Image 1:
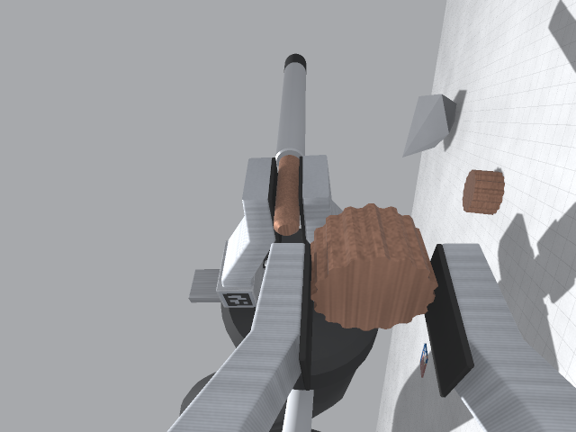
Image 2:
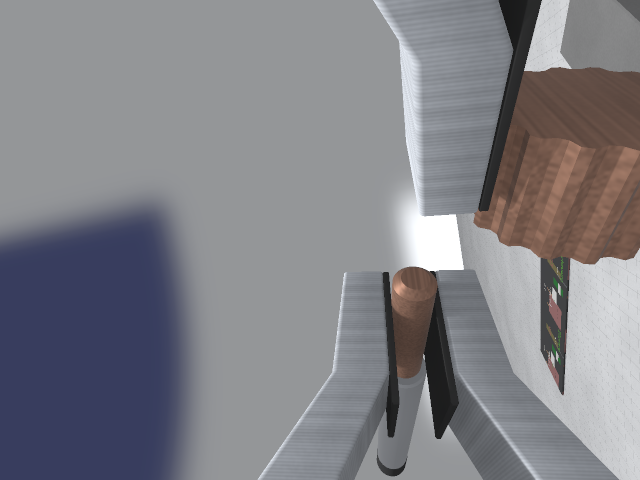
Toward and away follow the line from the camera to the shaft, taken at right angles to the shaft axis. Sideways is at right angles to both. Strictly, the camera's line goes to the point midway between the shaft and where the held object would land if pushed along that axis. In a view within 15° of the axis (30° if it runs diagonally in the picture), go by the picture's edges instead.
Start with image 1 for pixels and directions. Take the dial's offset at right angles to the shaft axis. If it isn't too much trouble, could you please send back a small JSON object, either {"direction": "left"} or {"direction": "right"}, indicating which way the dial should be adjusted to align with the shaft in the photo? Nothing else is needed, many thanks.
{"direction": "left"}
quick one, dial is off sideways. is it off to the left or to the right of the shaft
to the right
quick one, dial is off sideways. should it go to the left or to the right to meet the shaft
to the left
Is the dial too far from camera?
No
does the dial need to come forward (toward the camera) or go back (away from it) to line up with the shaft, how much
back, 6.3 mm
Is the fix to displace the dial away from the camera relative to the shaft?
Yes
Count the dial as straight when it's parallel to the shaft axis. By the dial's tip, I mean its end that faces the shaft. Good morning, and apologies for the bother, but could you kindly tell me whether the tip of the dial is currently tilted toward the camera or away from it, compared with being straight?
Away
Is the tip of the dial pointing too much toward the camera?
No
